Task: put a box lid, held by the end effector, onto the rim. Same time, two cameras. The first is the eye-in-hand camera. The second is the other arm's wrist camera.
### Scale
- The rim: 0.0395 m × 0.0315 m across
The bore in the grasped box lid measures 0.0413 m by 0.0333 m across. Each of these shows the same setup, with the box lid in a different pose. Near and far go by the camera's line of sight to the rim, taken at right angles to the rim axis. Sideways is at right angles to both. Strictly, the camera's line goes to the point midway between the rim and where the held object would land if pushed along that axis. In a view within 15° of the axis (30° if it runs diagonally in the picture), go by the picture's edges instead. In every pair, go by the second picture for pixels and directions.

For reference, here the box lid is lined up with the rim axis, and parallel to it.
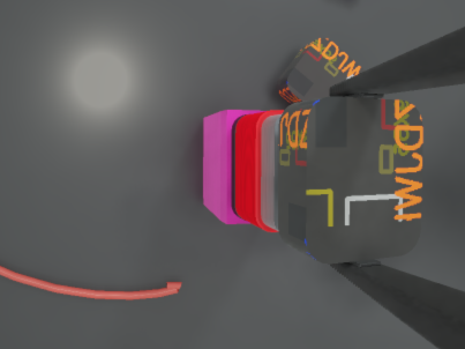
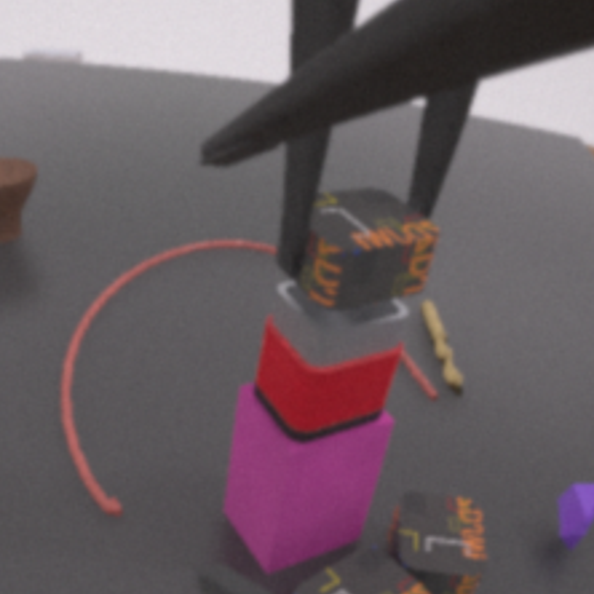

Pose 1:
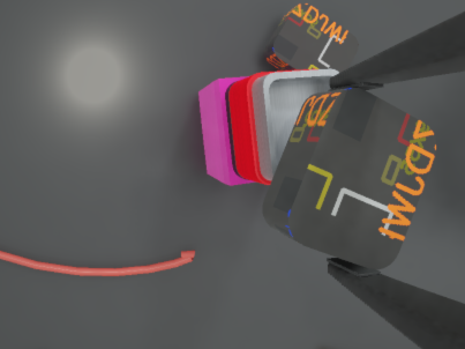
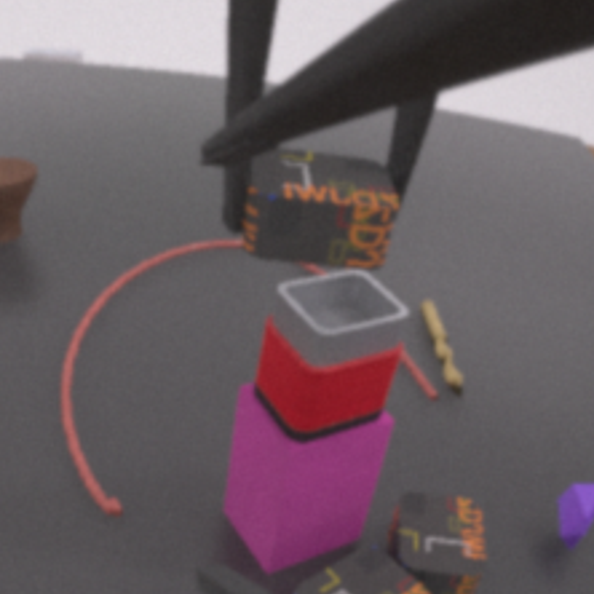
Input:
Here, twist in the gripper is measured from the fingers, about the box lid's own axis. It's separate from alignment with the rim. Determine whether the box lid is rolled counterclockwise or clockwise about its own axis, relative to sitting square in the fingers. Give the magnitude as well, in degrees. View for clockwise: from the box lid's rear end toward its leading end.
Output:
Clockwise, 22 degrees
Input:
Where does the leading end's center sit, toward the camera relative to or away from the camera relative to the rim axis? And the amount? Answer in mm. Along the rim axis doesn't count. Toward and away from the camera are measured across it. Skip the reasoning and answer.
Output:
Toward, 7 mm
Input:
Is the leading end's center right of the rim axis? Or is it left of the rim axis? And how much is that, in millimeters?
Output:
Left, 15 mm
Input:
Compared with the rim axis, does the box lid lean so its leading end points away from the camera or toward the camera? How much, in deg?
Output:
Away, 1 degree
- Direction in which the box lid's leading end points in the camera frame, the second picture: [-0.05, 0.81, 0.58]
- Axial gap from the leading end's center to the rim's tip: 25 mm

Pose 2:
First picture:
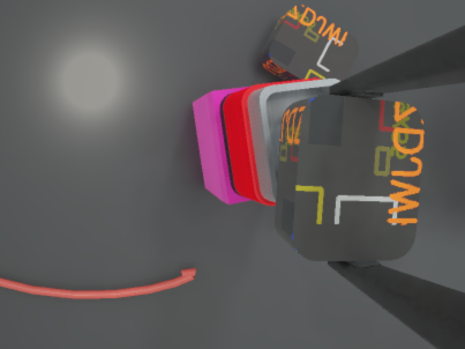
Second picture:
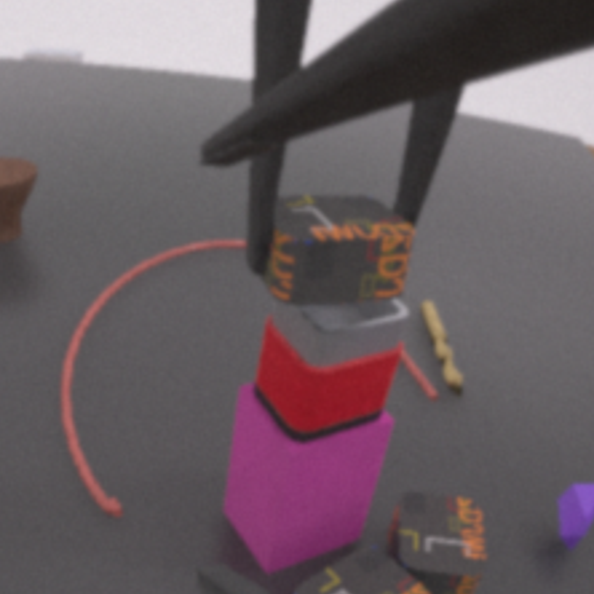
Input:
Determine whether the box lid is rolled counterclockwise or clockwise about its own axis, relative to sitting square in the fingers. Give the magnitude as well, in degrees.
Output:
Clockwise, 3 degrees
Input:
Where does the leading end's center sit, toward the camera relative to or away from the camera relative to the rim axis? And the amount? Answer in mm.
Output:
Toward, 8 mm
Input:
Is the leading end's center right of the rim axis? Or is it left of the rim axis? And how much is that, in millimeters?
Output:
Left, 7 mm
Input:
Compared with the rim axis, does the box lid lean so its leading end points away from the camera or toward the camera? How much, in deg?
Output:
Toward, 5 degrees
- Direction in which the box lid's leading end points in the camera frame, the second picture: [-0.03, 0.87, 0.49]
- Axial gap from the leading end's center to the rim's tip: 12 mm

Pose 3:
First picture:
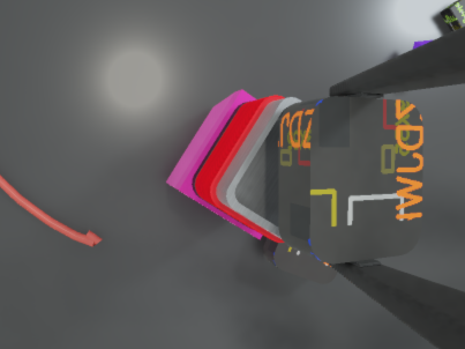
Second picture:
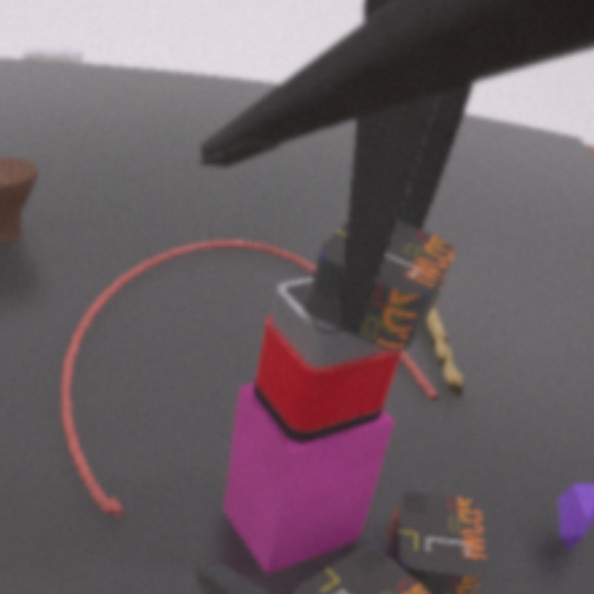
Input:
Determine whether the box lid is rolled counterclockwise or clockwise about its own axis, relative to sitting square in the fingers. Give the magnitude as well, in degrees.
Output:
0 degrees
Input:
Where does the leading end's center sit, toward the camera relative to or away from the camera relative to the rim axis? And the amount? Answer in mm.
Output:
Toward, 4 mm
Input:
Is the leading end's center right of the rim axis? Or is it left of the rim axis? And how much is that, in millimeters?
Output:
Right, 11 mm
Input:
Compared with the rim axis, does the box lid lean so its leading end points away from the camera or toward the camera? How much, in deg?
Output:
0 degrees
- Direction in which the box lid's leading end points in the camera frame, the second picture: [-0.11, 0.80, 0.59]
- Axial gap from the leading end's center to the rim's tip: 4 mm

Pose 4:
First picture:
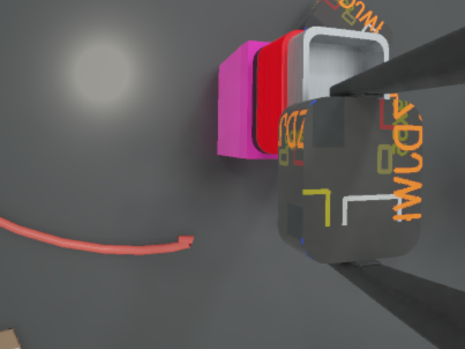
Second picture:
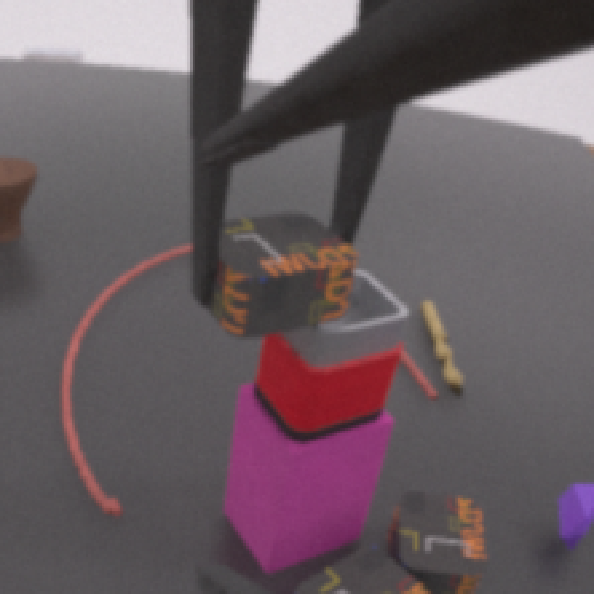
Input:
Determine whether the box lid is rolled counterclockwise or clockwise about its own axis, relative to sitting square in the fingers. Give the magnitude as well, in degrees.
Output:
0 degrees
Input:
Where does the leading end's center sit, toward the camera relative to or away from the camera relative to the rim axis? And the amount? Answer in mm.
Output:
Toward, 13 mm
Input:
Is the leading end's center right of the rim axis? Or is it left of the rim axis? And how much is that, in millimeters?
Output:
Left, 25 mm
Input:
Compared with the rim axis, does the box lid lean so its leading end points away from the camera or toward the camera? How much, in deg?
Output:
Toward, 2 degrees
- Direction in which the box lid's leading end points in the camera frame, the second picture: [-0.05, 0.84, 0.55]
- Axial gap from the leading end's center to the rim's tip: 2 mm
